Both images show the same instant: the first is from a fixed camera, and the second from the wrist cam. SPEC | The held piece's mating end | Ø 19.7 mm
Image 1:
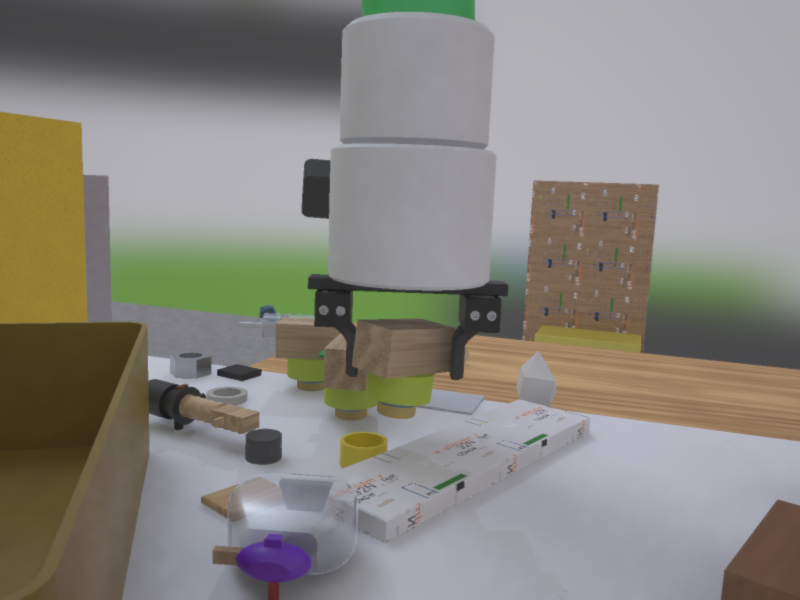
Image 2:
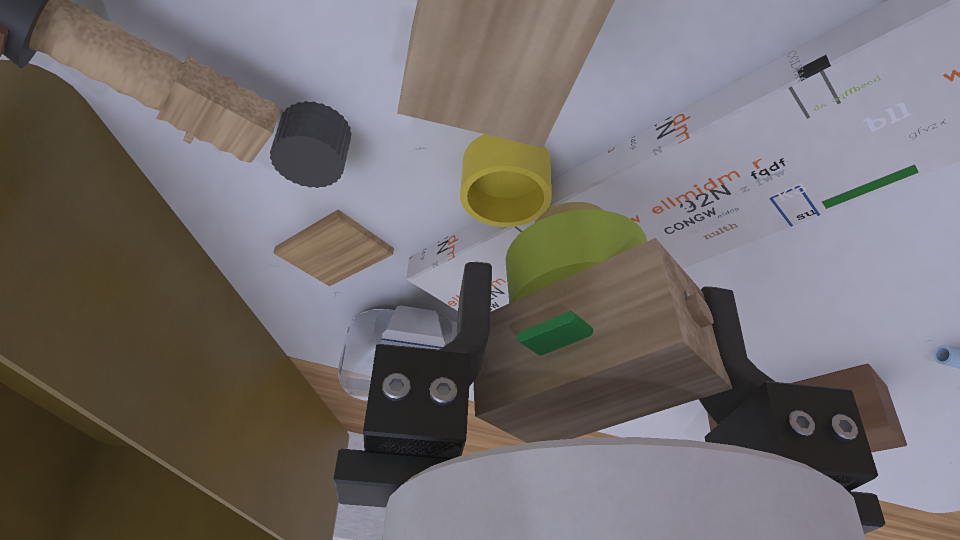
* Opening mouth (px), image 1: [364, 439]
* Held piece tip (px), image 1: [395, 413]
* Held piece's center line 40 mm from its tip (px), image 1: [405, 335]
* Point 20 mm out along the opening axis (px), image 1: [365, 401]
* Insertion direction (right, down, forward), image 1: [-0.04, 0.99, 0.15]
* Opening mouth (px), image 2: [505, 198]
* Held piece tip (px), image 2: [571, 228]
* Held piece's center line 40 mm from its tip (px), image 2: [596, 375]
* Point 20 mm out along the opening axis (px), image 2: [503, 260]
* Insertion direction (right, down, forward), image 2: [0.04, -0.82, 0.57]
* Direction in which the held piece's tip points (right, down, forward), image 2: [-0.05, -0.81, 0.59]
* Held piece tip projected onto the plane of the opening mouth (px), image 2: [569, 189]
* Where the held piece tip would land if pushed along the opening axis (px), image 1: [394, 436]

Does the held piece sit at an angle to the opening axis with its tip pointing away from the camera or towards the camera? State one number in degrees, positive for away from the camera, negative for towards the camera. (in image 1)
-2

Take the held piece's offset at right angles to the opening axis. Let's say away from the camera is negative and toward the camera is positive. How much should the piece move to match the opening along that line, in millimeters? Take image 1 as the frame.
+6 mm

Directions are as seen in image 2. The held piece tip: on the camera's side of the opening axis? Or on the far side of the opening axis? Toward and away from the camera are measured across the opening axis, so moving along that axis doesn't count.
Camera's side

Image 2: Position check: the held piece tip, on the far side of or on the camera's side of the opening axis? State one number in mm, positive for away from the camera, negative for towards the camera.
-3
